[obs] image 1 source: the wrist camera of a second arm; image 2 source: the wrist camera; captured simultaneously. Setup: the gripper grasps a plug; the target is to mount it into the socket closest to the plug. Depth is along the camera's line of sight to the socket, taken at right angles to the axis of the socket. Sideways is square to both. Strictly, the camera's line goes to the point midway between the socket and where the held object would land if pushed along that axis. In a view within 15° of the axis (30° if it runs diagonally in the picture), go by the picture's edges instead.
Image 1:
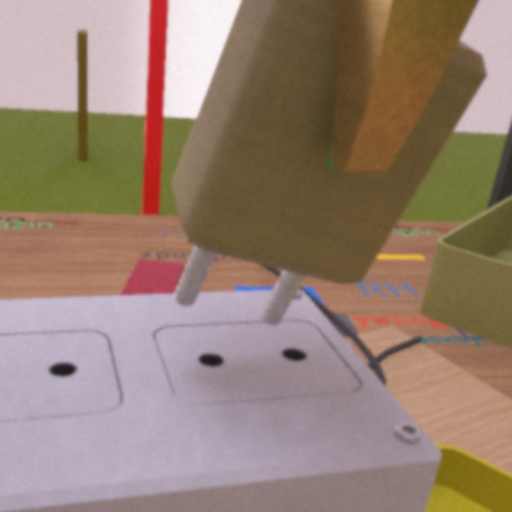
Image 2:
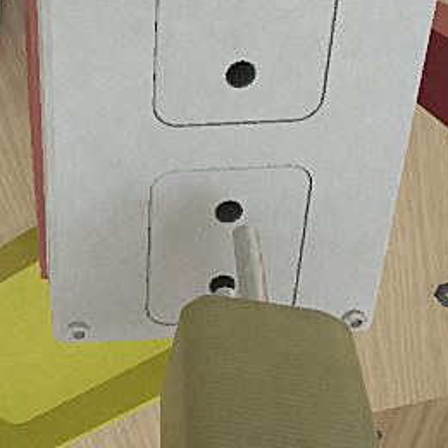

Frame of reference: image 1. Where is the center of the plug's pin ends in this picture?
(227, 311)

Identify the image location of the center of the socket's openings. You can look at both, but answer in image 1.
(253, 357)

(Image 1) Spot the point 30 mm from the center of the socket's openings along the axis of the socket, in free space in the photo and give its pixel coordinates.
(269, 226)

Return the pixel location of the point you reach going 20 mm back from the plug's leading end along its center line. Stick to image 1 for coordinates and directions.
(267, 228)

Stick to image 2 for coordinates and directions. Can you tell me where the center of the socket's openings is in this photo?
(225, 249)

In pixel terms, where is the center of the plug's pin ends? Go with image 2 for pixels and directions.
(235, 263)

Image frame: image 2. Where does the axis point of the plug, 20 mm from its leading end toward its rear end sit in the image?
(246, 369)

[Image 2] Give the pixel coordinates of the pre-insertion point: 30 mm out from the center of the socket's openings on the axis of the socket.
(281, 371)

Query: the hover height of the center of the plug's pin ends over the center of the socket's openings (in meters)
0.013 m

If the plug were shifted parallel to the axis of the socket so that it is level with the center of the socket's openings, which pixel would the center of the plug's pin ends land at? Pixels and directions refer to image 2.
(214, 218)

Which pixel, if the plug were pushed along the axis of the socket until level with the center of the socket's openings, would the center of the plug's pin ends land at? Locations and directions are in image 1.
(221, 366)

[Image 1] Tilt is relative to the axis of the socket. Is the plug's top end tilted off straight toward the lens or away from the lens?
Toward the lens, 6 degrees.

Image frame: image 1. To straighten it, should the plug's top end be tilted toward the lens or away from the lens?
Away from the lens, 6 degrees.

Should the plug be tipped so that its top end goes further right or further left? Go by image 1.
left

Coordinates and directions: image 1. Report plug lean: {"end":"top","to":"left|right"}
{"end":"top","to":"right"}

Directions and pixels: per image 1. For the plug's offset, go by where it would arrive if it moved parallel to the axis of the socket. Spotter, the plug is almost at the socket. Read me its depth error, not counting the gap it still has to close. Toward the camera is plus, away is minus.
+5 mm

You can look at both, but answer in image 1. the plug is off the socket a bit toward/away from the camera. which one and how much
toward, 5 mm

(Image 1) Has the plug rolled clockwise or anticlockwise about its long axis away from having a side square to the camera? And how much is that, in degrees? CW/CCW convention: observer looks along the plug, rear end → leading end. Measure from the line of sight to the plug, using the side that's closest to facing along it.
anticlockwise, 25°

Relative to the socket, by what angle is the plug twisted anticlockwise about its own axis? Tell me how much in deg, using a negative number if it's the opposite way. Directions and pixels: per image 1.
-3

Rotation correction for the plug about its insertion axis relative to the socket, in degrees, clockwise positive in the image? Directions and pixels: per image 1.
-3

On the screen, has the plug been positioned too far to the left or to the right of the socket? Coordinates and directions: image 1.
It has been positioned too far to the left.

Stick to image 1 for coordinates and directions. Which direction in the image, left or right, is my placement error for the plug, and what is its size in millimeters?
Left, 7 mm

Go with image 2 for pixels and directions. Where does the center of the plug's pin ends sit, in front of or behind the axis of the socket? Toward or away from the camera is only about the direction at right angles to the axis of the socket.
in front

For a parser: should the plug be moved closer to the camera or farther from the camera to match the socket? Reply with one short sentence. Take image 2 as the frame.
It should be moved farther from the camera.

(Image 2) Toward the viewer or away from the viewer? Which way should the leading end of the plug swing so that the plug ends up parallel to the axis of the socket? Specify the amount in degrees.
away, 9°
